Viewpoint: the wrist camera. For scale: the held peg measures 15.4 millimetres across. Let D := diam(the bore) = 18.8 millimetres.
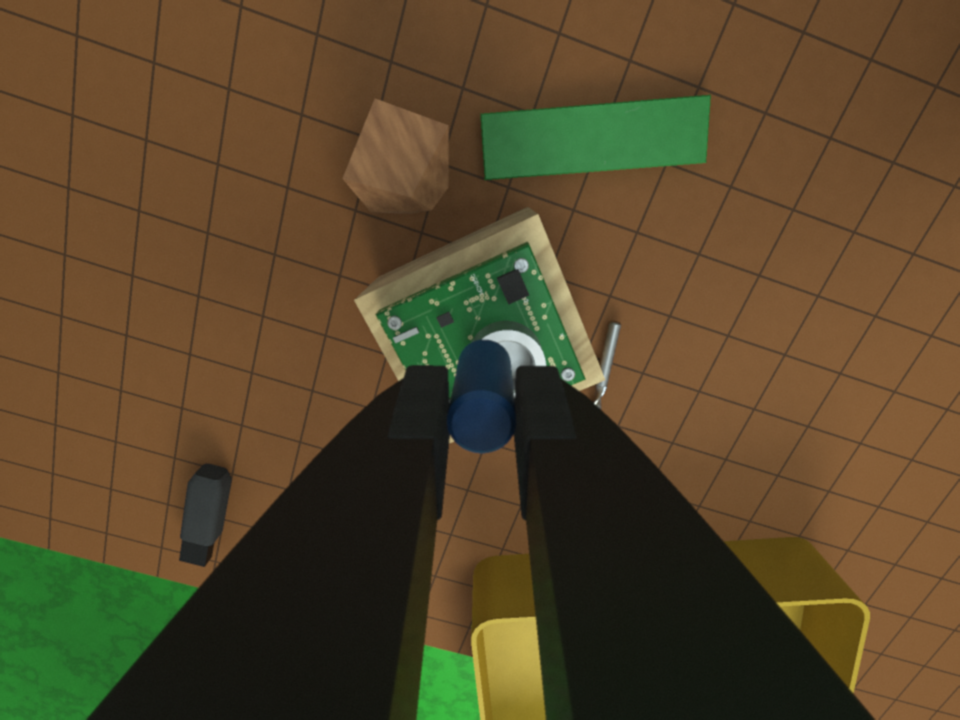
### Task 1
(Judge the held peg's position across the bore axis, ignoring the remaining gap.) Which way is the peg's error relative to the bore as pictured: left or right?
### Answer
Left
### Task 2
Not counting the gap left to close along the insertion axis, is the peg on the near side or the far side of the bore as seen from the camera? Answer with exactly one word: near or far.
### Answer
near
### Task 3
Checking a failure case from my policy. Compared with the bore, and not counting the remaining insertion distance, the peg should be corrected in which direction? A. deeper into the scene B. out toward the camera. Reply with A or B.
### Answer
A
